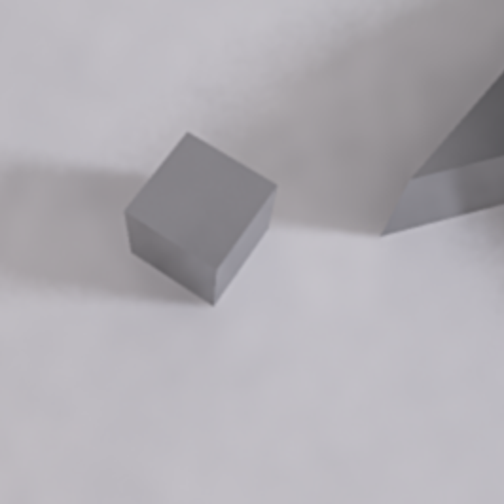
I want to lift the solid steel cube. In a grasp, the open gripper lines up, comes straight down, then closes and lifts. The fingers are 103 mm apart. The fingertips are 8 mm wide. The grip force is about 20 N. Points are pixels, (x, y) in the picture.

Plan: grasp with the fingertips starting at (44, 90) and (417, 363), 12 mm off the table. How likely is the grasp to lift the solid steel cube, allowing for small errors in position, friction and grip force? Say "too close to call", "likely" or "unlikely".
likely
